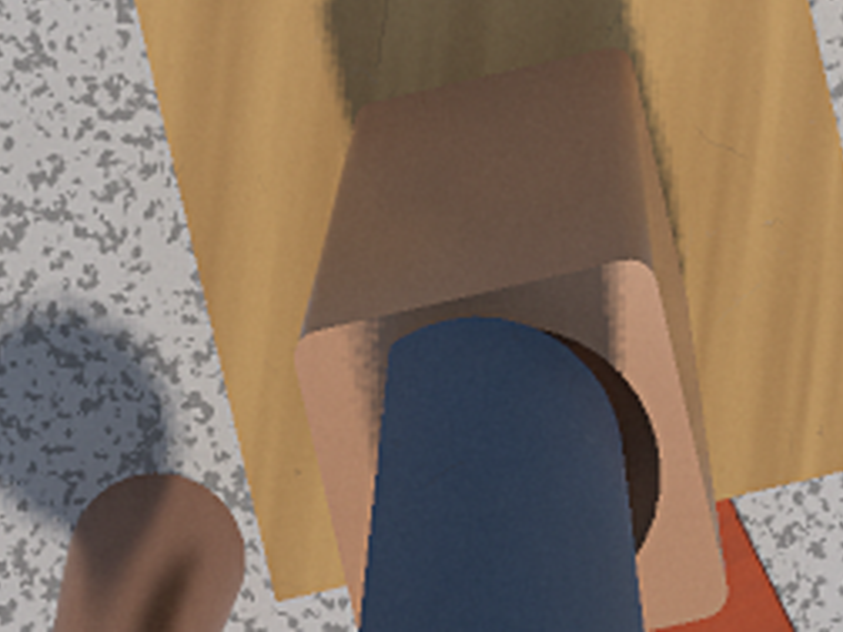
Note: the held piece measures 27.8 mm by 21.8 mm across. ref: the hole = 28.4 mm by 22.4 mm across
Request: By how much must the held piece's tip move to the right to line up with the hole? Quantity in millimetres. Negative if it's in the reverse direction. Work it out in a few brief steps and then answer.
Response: Tip at (474, 467), hole at (511, 474)
Gap along the axis ≈ 2.2 mm
Pushed straight in, it lands at (475, 451)
Its miss has a component of 36.7 px to the left
Scale that way ≈ 10.57 px/mm
Offset = 36.7 / 10.57 = 3.5 mm
Answer: 3.5

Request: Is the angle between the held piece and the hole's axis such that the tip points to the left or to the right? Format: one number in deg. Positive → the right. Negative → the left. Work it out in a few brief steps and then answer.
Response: Tip at (474, 467)
10 mm back along its center line: (473, 542)
If it were straight, that would be at (468, 546)
The difference has a component of 4.1 px to the right
At about 11.48 px/mm, that's 4.1 / 11.48 = 0.4 mm
Its rear end leans asin(0.4 / 10) = 2° that way, so its tip points to the left
Answer: -2

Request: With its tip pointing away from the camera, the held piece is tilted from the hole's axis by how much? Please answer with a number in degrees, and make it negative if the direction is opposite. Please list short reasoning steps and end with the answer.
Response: Tip at (474, 467)
10 mm back along its center line: (473, 542)
If it were straight, that would be at (468, 546)
The difference has a component of 4.6 px nearer to the camera
At about 11.36 px/mm, that's 4.6 / 11.36 = 0.4 mm
Its rear end leans asin(0.4 / 10) = 2° that way, so its tip points further from the camera
Answer: 2

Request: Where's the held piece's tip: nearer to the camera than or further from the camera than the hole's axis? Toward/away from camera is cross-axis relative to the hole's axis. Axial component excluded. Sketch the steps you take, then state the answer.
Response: Tip at (474, 467), hole at (511, 474)
Gap along the axis ≈ 2.2 mm
Pushed straight in, it lands at (475, 451)
Its miss has a component of 21.3 px nearer to the camera
Scale that way ≈ 10.47 px/mm
Offset = 21.3 / 10.47 = 2.0 mm
Answer: nearer

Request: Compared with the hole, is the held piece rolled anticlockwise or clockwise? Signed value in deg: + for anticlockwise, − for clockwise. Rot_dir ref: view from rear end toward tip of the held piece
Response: -13

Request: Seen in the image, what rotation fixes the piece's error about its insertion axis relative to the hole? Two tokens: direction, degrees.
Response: anticlockwise 13
